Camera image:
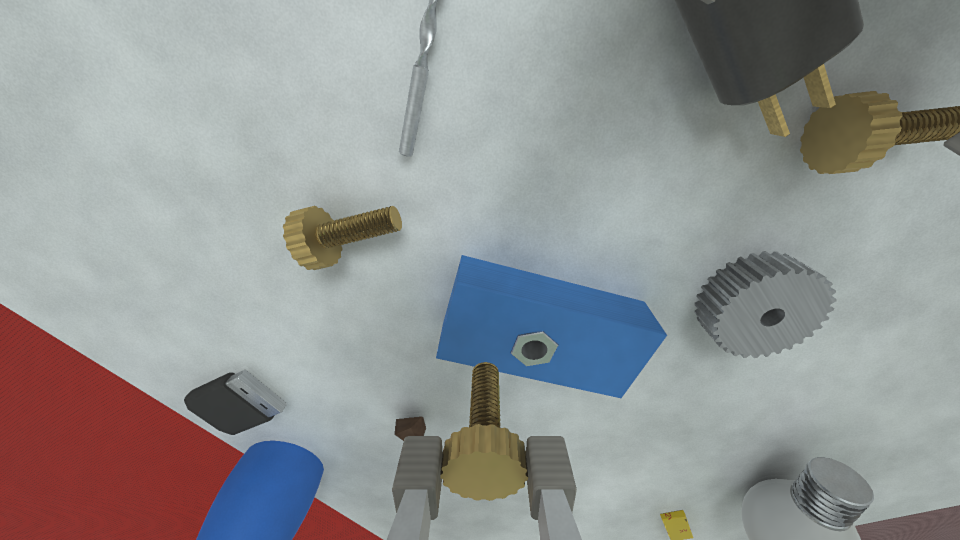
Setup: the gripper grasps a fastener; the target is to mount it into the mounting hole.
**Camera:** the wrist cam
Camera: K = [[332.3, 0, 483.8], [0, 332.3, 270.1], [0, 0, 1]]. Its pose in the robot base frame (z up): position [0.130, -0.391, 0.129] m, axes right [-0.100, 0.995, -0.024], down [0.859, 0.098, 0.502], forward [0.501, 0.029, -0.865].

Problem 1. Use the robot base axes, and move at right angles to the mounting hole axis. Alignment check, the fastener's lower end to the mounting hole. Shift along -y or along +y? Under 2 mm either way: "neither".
+y
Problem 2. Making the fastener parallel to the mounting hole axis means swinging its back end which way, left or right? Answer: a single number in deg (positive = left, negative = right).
0.6
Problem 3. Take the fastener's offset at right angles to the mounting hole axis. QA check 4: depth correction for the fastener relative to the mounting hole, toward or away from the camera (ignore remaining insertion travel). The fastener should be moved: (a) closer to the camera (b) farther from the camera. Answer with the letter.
b
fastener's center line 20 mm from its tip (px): (484, 418)
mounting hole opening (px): (534, 350)
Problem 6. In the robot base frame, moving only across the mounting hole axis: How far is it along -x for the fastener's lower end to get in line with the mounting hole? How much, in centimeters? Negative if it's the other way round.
-0.24
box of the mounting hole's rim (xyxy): [521, 340, 547, 359]
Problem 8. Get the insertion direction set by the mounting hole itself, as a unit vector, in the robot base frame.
[0.00, 0.00, -1.00]
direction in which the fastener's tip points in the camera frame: [0.01, -0.49, 0.87]
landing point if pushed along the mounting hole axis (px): (486, 341)
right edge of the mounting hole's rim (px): (547, 349)
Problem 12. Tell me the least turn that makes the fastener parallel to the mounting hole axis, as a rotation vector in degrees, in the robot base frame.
[0, 1, 0]
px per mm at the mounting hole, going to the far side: 1.8
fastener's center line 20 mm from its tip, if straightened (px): (484, 418)
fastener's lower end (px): (485, 371)
